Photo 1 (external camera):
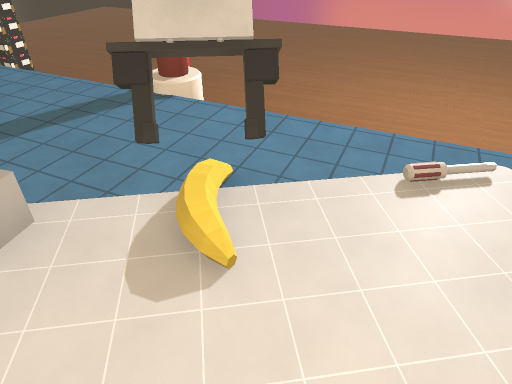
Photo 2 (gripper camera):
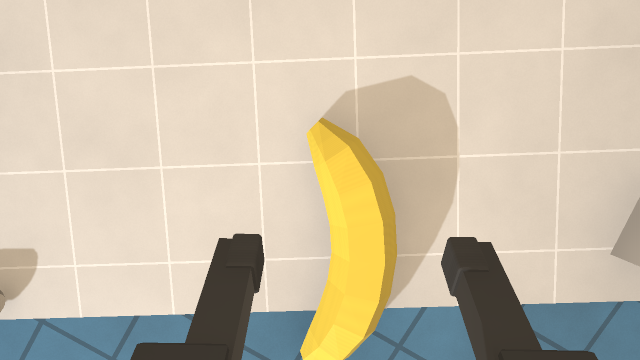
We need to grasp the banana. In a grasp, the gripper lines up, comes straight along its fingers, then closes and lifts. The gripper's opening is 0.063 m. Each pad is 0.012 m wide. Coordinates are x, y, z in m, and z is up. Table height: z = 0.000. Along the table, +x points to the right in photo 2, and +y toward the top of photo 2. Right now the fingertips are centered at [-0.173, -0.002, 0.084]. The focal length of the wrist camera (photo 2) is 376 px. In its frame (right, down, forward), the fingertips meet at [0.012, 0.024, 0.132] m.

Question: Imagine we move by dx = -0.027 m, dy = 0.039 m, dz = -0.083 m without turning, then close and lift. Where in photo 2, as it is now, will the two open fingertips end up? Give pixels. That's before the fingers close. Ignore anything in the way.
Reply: [238, 135] and [351, 137]

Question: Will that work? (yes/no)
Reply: no

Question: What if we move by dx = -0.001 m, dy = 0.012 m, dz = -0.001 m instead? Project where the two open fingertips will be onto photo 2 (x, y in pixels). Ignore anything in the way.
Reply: [261, 213] and [442, 215]

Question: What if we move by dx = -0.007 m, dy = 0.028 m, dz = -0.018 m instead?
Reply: [252, 164] and [413, 166]

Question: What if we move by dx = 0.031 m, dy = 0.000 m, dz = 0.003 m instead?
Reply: [352, 251] and [539, 254]

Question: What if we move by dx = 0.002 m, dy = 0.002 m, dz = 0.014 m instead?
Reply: [261, 253] and [463, 256]

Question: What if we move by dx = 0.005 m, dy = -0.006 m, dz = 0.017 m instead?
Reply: [271, 282] and [478, 285]

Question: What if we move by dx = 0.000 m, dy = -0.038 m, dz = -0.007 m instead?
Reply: [268, 339] and [434, 342]

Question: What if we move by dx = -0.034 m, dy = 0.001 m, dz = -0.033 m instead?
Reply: [199, 222] and [342, 224]
